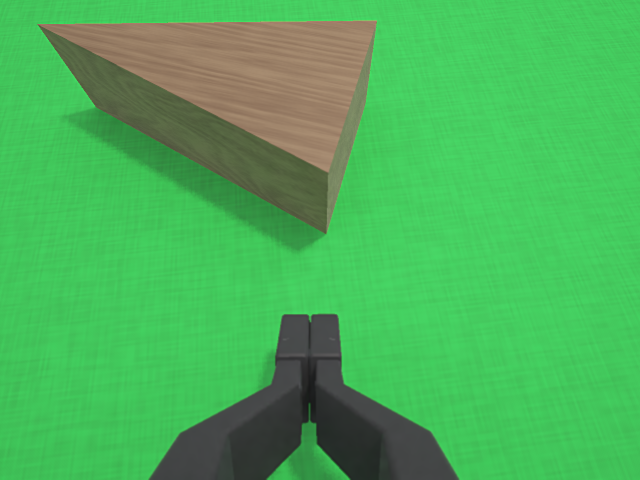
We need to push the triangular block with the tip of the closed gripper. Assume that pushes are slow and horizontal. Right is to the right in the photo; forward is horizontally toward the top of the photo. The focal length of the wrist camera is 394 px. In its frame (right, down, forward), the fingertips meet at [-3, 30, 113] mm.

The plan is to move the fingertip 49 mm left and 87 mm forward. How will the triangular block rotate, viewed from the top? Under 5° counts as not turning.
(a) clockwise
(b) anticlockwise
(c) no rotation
a

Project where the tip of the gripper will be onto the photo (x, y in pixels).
[184, 112]
